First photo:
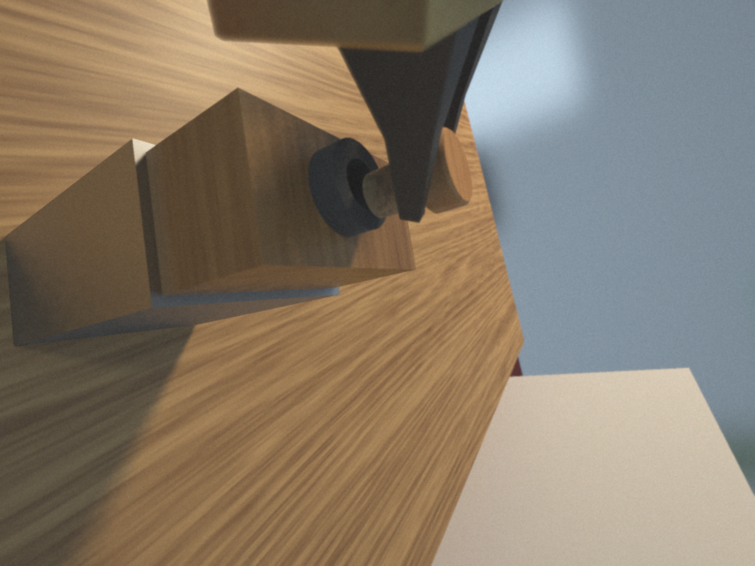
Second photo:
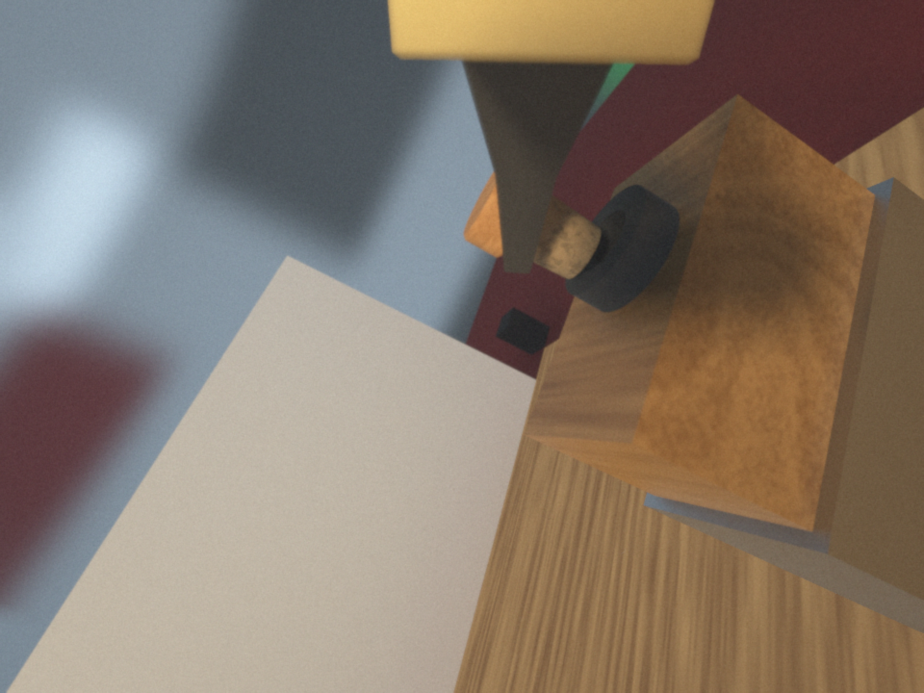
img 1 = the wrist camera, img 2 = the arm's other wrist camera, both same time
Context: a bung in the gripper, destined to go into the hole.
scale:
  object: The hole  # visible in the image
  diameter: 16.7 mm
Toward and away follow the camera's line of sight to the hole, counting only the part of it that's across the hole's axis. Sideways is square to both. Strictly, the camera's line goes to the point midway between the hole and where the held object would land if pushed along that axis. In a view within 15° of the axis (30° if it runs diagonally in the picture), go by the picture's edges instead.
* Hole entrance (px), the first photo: (362, 184)
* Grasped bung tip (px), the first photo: (375, 195)
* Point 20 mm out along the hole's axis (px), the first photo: (419, 162)
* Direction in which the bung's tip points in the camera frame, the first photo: [-0.83, 0.18, 0.52]
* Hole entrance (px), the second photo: (601, 240)
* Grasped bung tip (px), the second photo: (581, 252)
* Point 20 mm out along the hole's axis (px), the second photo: (532, 199)
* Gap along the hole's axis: 2 mm
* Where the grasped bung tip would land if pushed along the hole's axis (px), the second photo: (588, 257)
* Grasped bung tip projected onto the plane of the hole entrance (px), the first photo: (370, 197)
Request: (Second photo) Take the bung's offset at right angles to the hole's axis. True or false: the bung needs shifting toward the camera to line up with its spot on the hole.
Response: True
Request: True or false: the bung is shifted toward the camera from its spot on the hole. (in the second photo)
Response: False
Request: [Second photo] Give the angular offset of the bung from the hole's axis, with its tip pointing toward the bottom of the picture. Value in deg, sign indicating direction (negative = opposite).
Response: 0
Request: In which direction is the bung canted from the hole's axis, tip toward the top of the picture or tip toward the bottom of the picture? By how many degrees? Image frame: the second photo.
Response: 0°
